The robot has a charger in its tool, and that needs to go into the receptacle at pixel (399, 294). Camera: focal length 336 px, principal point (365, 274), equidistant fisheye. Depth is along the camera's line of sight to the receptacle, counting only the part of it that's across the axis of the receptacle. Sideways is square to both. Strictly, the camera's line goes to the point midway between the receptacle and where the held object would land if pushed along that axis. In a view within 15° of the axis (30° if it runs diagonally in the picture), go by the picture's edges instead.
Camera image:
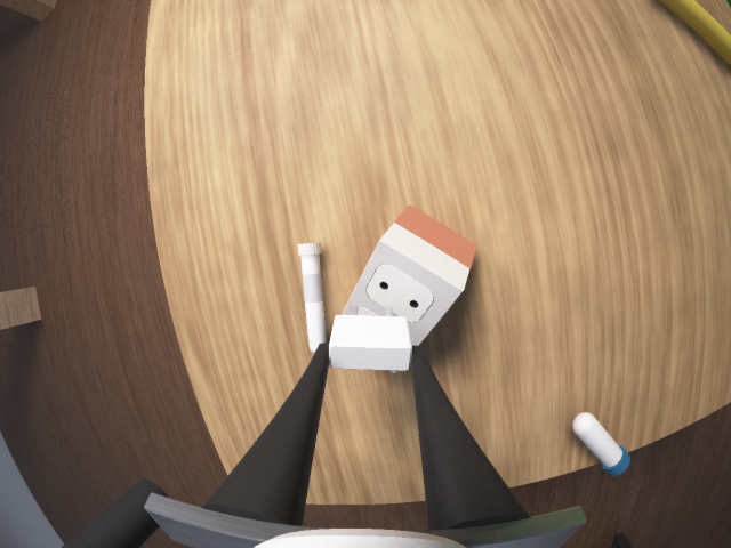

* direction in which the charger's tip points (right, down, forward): [0.03, -0.38, 0.92]
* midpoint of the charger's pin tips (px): (371, 309)
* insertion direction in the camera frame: [0.39, -0.50, 0.77]
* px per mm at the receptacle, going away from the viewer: 1.4
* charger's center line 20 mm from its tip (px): (371, 328)
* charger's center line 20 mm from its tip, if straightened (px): (356, 331)
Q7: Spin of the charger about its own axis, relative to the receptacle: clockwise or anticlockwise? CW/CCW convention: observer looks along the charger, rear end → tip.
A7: anticlockwise
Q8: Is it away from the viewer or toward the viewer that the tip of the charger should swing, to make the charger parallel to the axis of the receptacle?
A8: toward
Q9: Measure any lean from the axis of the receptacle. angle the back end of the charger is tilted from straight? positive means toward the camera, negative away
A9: +18.3°
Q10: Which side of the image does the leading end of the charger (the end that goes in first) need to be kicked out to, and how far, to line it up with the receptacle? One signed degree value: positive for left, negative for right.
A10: -15.3°
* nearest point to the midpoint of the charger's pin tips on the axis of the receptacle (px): (394, 301)
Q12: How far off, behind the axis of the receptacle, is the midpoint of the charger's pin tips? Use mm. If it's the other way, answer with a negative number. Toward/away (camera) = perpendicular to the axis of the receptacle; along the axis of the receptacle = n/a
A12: +13.3
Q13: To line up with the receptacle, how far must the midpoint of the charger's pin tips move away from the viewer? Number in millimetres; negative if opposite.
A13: -13.3
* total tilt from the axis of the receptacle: 23.7 deg
